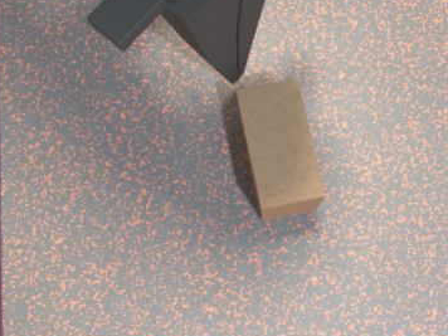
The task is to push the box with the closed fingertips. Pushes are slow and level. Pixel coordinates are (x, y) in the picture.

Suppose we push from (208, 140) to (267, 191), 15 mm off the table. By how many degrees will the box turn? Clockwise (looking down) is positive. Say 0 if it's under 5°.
-17
